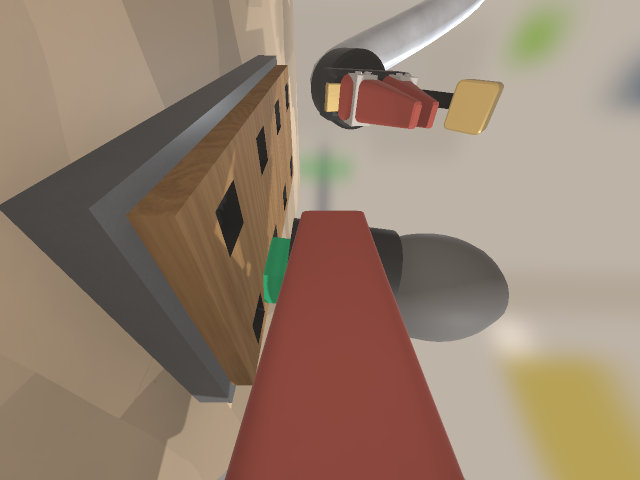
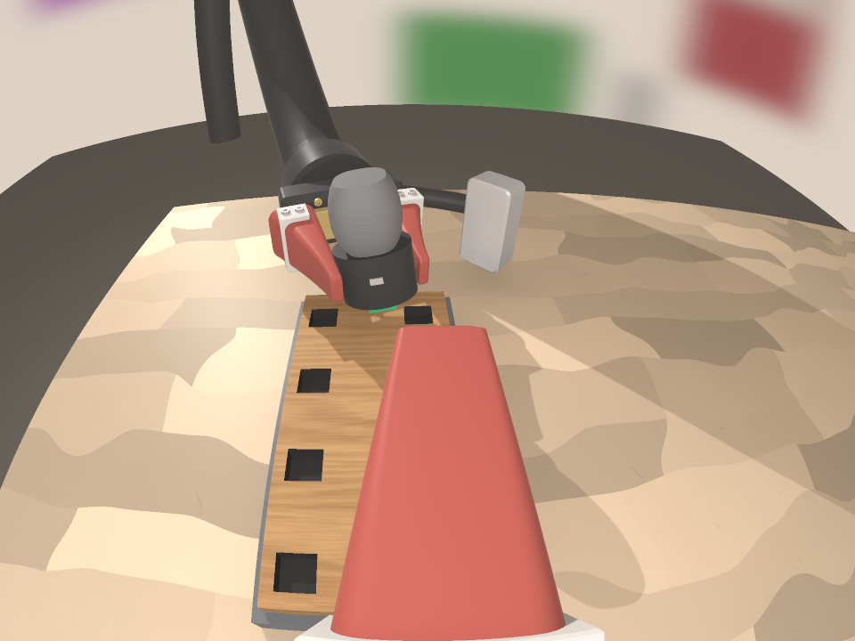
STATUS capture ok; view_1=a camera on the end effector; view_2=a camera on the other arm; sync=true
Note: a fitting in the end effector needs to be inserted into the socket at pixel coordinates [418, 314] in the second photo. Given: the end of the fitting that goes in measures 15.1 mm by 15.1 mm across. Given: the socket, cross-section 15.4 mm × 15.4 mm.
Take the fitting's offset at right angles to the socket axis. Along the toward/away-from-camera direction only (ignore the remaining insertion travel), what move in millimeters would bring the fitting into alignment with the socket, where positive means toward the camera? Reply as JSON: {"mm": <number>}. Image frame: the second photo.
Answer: {"mm": 1}

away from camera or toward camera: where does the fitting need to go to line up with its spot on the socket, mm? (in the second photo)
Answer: toward camera, 1 mm

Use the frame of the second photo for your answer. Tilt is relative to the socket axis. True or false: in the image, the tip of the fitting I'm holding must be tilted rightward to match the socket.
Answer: False

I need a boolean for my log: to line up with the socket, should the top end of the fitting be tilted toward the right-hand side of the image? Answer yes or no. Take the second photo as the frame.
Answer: yes

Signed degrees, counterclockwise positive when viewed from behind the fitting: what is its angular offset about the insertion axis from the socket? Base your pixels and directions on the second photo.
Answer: +3

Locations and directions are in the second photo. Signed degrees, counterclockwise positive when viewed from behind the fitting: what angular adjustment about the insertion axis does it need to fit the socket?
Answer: -3

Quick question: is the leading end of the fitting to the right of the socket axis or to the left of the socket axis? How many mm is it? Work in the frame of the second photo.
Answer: 19 mm left

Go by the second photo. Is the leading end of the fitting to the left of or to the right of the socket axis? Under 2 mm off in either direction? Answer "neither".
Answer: Left

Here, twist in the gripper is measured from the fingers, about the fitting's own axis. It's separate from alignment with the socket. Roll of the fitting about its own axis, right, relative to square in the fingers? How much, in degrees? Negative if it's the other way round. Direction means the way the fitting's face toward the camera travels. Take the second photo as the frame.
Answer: -16
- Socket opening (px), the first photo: (231, 218)
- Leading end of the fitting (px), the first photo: (267, 269)
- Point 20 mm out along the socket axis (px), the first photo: (304, 219)
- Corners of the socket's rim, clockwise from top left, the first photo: (233, 179), (243, 222), (230, 258), (215, 212)
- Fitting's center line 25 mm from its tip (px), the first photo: (344, 277)
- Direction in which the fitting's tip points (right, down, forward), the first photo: [-0.99, -0.12, -0.09]
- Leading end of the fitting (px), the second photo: (382, 302)
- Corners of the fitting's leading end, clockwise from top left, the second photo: (369, 296), (394, 292), (396, 308), (370, 313)
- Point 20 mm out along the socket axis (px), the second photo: (418, 285)
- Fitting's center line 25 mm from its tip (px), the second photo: (375, 264)
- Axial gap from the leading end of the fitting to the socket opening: 8 mm
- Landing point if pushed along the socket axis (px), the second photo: (383, 313)
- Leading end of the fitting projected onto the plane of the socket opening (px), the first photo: (243, 269)
